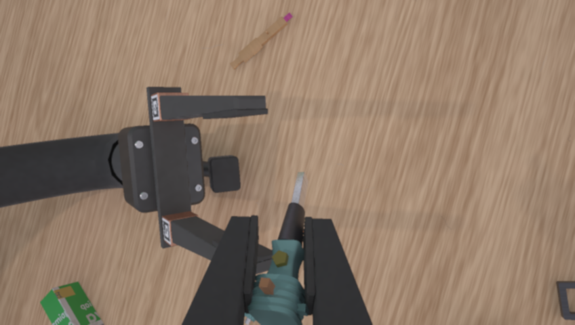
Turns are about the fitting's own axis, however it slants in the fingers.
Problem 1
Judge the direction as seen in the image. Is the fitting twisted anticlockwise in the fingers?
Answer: Yes

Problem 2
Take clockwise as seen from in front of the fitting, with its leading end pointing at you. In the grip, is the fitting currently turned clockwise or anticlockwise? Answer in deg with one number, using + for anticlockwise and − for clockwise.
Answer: -18.2
